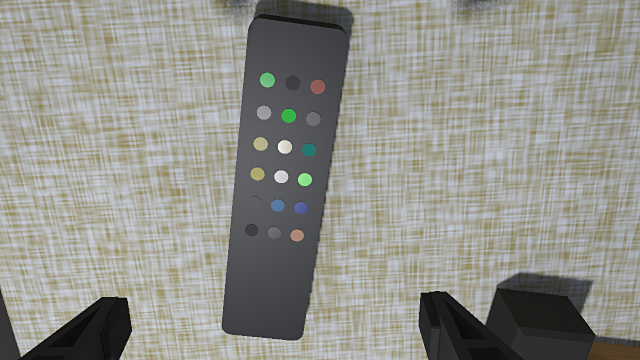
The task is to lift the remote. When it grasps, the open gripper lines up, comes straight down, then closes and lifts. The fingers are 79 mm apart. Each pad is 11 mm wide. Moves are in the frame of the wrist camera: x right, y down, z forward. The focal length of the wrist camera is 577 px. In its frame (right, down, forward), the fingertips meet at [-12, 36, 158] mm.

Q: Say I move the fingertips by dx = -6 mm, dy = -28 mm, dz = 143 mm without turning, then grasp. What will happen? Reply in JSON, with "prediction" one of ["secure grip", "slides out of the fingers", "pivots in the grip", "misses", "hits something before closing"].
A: {"prediction": "secure grip"}
